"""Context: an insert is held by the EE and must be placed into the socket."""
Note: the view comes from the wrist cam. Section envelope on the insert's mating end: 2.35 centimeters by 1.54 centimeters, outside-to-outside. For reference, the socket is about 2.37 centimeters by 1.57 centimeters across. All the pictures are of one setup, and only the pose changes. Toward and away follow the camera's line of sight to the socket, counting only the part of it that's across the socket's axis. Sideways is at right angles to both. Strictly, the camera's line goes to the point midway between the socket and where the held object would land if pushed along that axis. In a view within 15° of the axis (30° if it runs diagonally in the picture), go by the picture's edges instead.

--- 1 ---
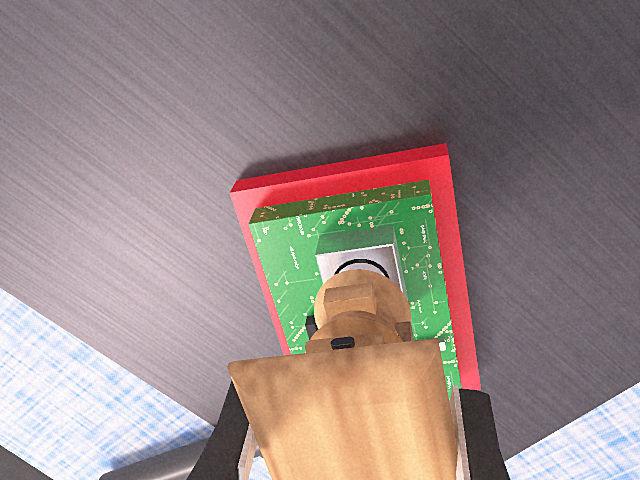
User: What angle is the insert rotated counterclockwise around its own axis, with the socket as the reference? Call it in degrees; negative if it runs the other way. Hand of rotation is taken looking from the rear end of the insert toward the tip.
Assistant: 0
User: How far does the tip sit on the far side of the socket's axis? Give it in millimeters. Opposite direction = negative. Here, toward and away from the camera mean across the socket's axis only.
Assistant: 0.0
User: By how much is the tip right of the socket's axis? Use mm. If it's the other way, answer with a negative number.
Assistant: 0.0
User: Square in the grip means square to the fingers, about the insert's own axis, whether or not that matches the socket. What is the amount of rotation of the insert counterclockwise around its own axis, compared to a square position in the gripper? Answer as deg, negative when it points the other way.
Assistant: 14
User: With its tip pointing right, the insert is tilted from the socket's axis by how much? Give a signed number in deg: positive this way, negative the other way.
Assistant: 0
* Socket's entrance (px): (364, 293)
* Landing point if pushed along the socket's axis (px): (363, 293)
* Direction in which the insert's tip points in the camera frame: [0.10, -0.50, 0.86]
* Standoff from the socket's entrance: 0.2 mm

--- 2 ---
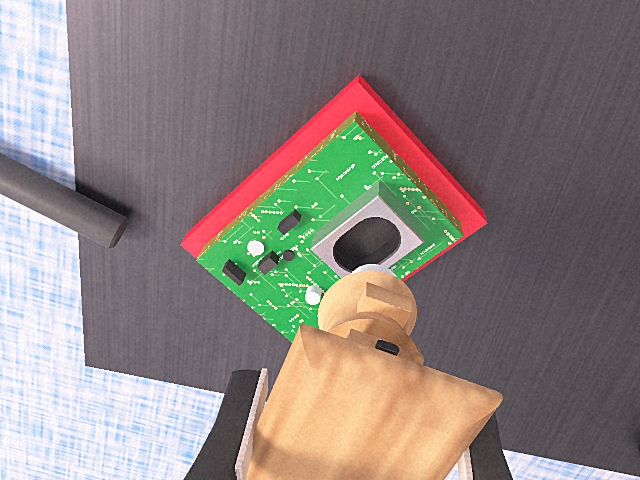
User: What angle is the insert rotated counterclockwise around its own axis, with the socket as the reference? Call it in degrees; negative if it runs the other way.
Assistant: 26
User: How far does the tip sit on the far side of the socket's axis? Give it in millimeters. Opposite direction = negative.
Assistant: 1.1
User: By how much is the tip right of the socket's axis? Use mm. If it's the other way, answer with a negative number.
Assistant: 1.6
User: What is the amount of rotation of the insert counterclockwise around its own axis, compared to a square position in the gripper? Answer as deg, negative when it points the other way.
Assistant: -19
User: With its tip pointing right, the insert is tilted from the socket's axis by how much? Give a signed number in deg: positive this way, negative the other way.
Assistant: 0
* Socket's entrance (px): (366, 246)
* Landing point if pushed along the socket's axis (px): (371, 249)
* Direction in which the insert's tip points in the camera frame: [0.11, -0.50, 0.86]
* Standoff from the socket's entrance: 26.2 mm

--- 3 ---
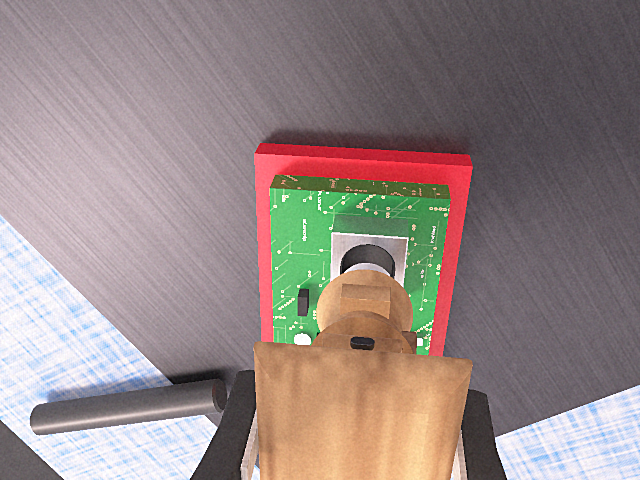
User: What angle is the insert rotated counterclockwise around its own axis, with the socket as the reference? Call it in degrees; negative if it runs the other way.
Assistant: 0
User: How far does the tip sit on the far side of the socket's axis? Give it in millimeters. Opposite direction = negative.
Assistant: 0.0
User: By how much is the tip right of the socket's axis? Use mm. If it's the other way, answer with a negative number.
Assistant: 0.0
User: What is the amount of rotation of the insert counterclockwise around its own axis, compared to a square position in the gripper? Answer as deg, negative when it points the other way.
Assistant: 0
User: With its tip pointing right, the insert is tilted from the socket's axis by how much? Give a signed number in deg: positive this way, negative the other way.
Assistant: 0
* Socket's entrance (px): (366, 278)
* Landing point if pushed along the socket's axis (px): (366, 278)
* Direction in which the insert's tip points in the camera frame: [0.11, -0.50, 0.86]
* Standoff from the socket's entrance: 8.5 mm

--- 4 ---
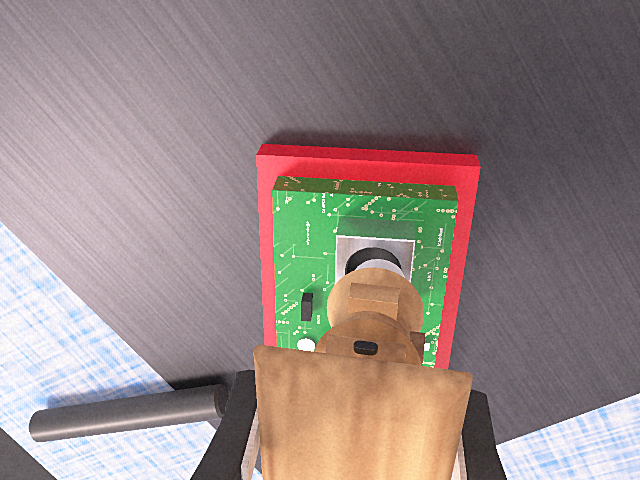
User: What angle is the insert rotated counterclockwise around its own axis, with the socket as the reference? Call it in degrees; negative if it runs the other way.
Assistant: 0
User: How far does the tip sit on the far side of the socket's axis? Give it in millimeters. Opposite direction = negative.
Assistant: -0.4
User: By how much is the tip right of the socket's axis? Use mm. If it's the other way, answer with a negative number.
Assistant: 1.8
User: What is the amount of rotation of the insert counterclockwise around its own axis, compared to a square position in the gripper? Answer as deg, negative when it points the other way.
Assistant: 0
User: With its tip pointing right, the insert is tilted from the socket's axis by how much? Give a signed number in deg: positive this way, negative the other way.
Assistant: 4
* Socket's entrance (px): (372, 282)
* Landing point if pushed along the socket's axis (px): (378, 281)
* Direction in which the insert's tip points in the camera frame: [0.17, -0.54, 0.82]
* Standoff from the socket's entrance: 4.3 mm

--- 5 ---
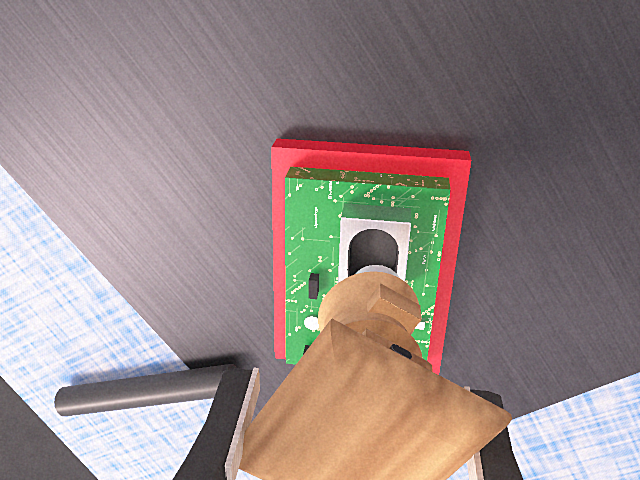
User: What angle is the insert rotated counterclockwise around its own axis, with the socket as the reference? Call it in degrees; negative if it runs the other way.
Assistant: -29
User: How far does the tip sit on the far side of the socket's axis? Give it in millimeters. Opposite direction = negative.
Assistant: -3.1
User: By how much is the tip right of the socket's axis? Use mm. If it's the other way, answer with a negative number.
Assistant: 0.1
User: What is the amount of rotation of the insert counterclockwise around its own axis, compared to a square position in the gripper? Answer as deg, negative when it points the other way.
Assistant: -29
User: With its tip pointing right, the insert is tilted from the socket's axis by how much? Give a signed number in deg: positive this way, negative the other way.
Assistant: -2
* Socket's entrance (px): (372, 261)
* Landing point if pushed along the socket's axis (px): (373, 253)
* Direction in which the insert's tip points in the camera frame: [0.11, -0.50, 0.86]
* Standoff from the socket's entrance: 25.1 mm

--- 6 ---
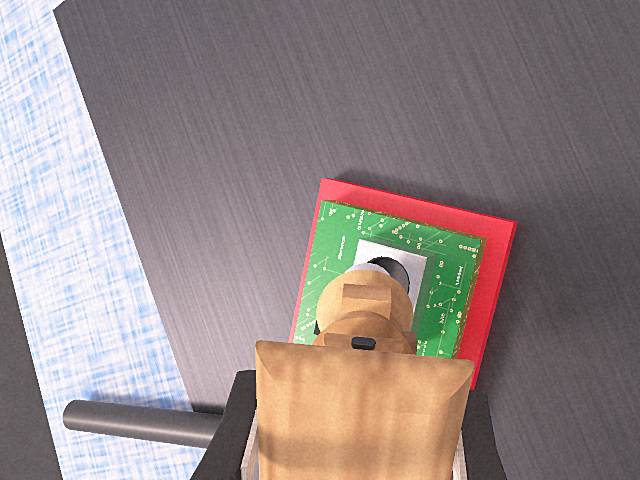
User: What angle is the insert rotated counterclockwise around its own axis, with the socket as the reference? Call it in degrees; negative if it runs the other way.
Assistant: 4
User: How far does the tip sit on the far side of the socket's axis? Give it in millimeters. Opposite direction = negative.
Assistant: 0.1
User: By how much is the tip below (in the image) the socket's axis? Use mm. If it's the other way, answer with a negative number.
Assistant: -2.0
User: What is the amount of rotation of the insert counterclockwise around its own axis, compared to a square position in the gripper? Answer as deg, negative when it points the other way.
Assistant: -1
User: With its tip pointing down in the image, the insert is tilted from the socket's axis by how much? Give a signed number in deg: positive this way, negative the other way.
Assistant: -31
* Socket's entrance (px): (380, 295)
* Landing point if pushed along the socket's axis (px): (378, 289)
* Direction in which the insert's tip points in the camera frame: [0.11, -0.50, 0.86]
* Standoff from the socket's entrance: 10.5 mm

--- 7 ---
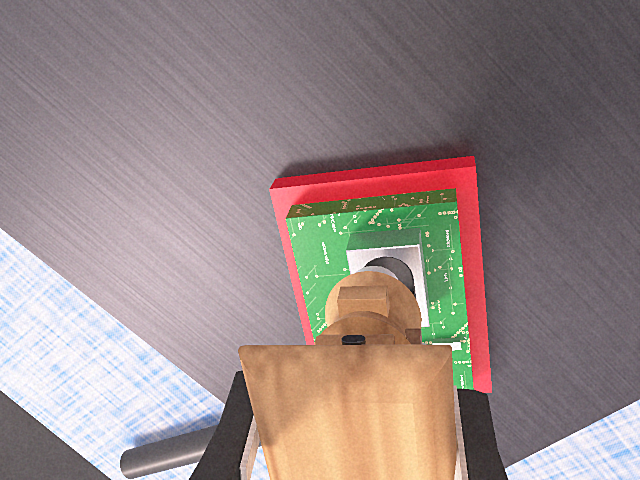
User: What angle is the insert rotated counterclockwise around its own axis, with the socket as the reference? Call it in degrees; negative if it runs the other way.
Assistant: -3
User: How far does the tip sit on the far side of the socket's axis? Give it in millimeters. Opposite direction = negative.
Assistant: -5.2
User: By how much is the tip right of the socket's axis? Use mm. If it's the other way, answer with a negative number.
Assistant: -3.4
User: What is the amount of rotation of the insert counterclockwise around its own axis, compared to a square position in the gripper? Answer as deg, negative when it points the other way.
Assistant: 9
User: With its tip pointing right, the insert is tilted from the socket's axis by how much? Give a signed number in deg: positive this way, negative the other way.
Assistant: 0
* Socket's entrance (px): (388, 290)
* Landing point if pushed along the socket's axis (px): (379, 275)
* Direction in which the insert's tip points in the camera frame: [0.17, -0.47, 0.87]
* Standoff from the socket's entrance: 13.0 mm
